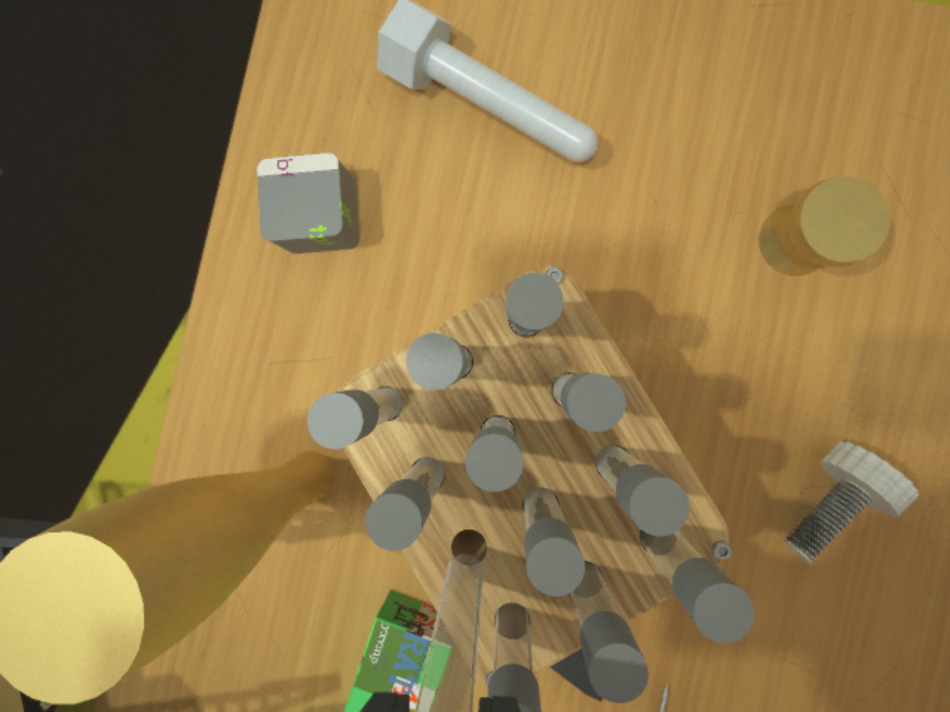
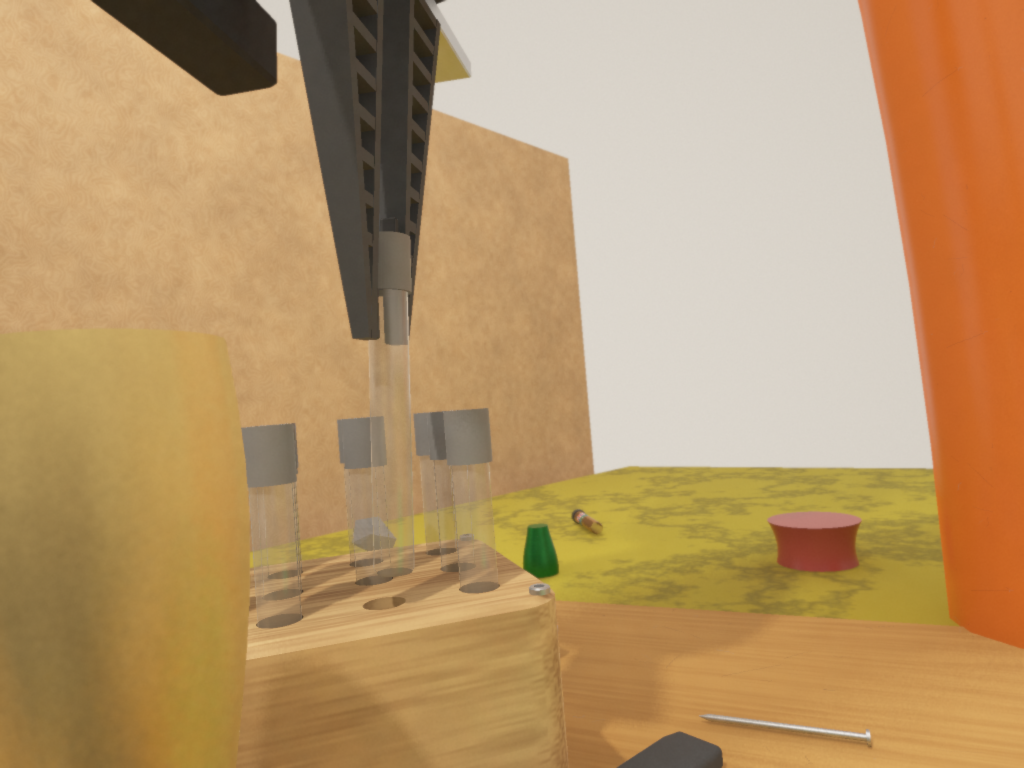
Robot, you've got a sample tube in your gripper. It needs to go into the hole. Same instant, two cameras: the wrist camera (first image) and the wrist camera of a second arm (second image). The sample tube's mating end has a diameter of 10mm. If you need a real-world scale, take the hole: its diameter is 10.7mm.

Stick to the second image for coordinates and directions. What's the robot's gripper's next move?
Tilt the sample tube's tail end 3° left, pivoting on its tip. Shift the sample tube 3.0 mm left and 1.9 mm to the far side. Then push it straight in.
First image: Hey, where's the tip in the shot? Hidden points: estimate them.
(465, 569)
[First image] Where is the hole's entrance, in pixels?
(469, 547)
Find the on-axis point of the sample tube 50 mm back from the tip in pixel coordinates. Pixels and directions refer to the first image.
(447, 688)
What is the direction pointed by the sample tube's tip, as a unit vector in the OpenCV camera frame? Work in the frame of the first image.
[0.04, -0.02, 1.00]
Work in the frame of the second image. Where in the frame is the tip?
(394, 572)
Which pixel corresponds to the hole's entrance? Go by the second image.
(384, 603)
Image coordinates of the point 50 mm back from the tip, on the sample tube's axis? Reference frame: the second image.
(389, 370)
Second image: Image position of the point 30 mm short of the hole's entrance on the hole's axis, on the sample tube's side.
(375, 482)
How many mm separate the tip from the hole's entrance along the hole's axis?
7.8 mm
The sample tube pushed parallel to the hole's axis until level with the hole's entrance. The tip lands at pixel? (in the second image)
(396, 603)
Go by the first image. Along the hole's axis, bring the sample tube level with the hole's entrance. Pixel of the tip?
(467, 559)
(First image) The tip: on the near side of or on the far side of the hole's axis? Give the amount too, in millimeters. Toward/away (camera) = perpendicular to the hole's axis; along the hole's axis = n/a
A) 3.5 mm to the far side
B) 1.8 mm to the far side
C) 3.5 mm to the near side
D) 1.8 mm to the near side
A
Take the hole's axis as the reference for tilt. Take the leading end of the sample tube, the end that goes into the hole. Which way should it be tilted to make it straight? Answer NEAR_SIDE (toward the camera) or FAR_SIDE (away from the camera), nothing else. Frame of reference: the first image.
FAR_SIDE
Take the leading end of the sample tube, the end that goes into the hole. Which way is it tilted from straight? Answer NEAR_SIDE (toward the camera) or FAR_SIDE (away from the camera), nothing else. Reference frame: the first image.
NEAR_SIDE
